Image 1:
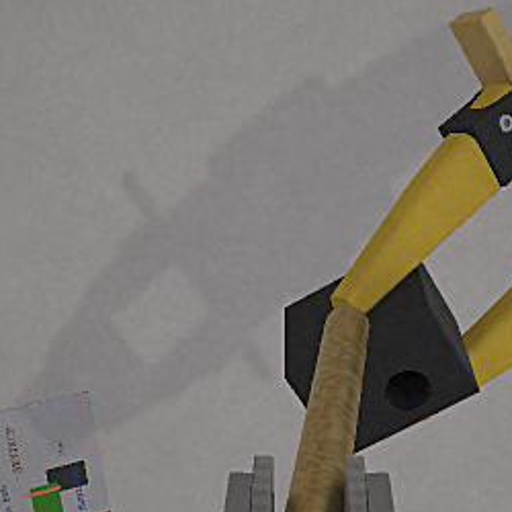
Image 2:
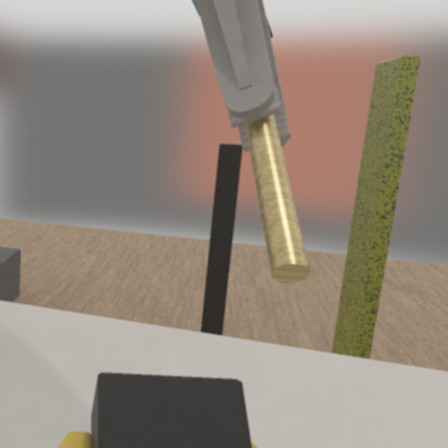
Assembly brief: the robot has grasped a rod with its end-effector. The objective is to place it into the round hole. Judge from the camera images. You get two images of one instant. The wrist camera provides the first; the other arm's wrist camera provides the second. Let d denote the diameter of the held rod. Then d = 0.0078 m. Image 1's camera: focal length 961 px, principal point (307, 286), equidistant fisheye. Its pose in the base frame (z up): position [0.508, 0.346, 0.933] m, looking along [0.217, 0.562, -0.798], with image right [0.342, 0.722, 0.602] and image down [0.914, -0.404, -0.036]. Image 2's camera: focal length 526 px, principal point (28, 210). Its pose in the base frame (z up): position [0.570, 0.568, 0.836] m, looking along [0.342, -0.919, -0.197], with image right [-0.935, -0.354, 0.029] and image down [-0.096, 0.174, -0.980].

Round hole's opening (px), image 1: (407, 391)
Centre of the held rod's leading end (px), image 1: (347, 325)
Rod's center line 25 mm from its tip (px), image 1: (334, 401)
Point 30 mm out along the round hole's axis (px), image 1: (424, 473)
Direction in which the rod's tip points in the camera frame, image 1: [0.12, -0.43, 0.90]
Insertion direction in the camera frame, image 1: [-0.02, -0.43, 0.90]
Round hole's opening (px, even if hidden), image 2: (139, 392)
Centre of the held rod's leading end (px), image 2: (290, 273)
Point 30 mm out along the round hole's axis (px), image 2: (133, 260)
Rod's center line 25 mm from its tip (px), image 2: (273, 189)
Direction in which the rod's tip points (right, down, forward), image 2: [-0.14, 0.77, -0.63]
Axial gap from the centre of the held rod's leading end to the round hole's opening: 26.7 mm
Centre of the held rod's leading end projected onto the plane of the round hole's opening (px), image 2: (318, 398)
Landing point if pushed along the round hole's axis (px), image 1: (339, 264)
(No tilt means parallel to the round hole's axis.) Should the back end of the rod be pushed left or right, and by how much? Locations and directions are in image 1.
Right, 7.6°
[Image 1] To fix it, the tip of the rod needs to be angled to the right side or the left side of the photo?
It needs to be angled to the left side.
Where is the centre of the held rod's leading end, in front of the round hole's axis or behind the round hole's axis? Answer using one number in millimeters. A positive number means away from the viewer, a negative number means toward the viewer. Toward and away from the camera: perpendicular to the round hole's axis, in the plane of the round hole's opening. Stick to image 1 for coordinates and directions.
-32.6
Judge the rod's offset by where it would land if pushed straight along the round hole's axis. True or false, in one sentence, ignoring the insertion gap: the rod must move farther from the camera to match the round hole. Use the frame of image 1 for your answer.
True, it must move farther from the camera.
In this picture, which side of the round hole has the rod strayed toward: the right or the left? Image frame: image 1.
It has strayed toward the left.
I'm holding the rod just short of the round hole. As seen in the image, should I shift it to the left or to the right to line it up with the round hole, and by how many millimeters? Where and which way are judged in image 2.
To the left, 33.2 mm
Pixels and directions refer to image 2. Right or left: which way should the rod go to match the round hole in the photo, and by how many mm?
Left, 33.2 mm
